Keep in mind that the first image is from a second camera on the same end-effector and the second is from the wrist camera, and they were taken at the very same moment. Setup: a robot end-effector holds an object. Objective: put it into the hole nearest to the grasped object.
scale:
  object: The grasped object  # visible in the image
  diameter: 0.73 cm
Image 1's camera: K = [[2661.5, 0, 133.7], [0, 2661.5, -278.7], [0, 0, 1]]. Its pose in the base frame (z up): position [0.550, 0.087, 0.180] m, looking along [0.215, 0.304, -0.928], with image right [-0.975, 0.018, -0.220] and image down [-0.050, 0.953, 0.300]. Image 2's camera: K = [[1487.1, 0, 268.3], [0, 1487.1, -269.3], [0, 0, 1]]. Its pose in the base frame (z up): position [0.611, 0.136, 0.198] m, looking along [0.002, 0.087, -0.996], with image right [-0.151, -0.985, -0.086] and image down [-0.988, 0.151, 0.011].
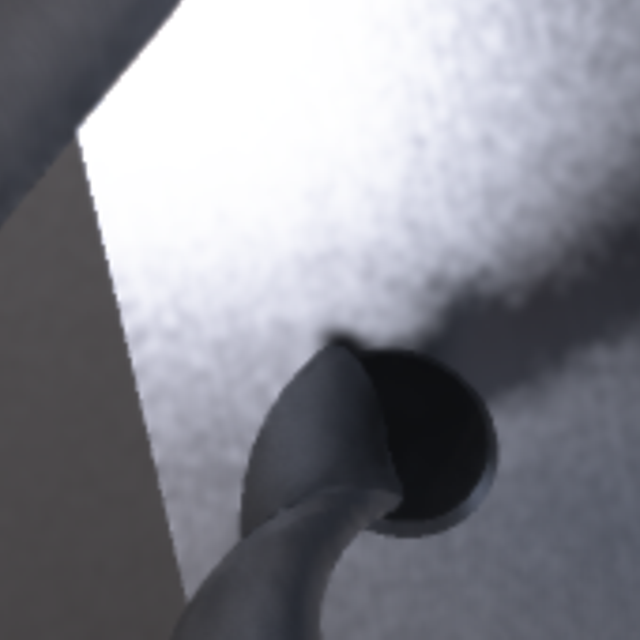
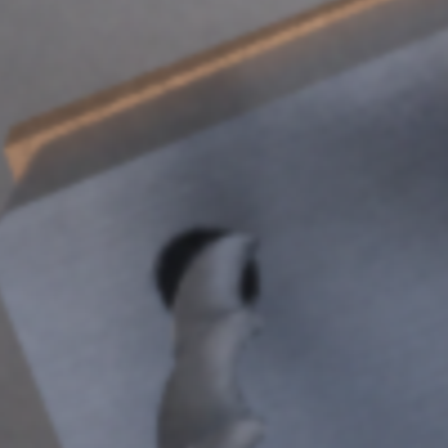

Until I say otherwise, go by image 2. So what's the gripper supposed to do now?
Shift the object 1.4 mm to the left and 2.5 mm away from the viewer. Then push it straight in.
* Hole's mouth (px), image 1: [396, 443]
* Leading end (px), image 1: [349, 413]
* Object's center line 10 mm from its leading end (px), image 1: [312, 514]
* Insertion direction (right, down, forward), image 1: [0.25, -0.18, 0.95]
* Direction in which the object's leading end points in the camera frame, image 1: [0.24, -0.20, 0.95]
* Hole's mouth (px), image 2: [205, 281]
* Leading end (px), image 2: [221, 257]
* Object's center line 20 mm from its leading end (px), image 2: [216, 346]
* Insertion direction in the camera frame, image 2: [-0.03, 0.04, 1.00]
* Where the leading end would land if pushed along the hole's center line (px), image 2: [221, 253]
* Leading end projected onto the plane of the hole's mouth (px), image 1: [353, 403]
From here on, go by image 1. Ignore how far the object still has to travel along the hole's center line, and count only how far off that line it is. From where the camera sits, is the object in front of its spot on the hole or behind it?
in front
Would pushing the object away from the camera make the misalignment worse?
No
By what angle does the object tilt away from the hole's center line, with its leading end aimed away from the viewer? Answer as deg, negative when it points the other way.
-0.9
